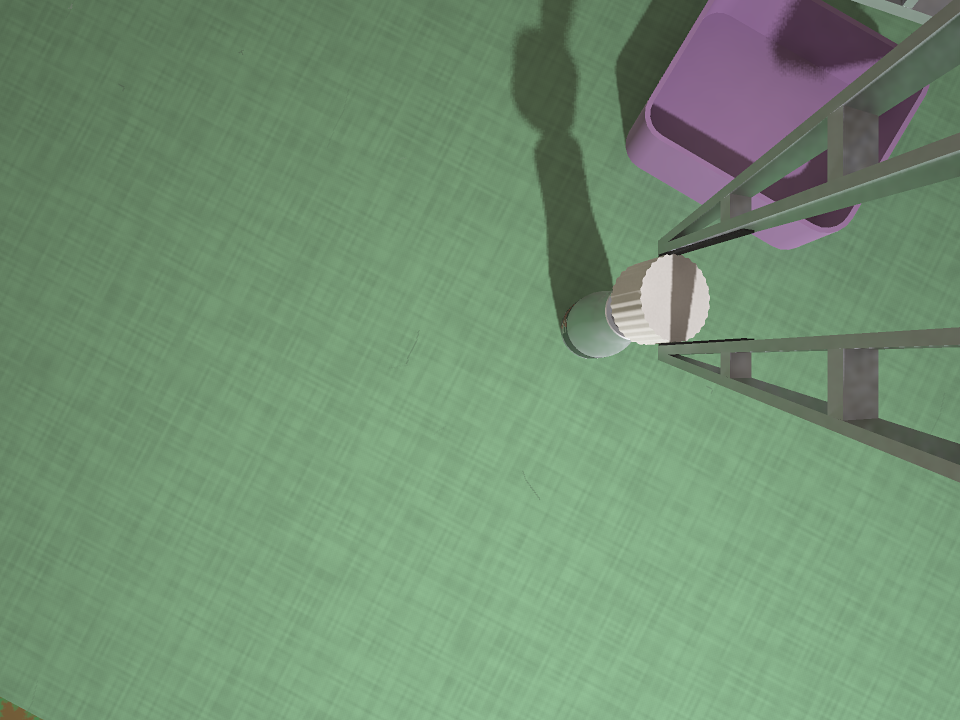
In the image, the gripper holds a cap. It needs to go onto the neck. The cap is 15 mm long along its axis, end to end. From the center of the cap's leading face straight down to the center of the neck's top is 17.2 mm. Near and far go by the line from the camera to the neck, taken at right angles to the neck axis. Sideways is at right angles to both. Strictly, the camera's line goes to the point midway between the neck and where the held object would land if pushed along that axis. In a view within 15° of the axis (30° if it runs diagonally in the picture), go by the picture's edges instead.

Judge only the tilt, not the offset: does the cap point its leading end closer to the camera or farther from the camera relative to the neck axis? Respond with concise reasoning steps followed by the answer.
Leading end at [644, 304]
10 mm back along its center line: [665, 300]
If it were straight, that would be at [655, 299]
The difference has a component of 9.9 px farther from the camera
At about 3.07 px/mm, that's 9.9 / 3.07 = 3.2 mm
Its back end leans asin(3.2 / 10) = 19° that way, so its leading end points closer to the camera
=> closer

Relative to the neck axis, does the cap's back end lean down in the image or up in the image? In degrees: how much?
down, 9 degrees

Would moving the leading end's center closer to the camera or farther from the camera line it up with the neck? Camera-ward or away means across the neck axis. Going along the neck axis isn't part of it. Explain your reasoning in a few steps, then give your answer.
Leading end at [644, 304], neck at [634, 310]
Gap along the axis ≈ 17.2 mm
Pushed straight on, it lands at [628, 310]
Its miss has a component of 6.1 px closer to the camera
Scale that way ≈ 2.6 px/mm
Offset = 6.1 / 2.6 = 2.3 mm
=> farther
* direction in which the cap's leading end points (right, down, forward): [-0.35, 0.00, 0.94]
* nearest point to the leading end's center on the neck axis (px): [651, 303]
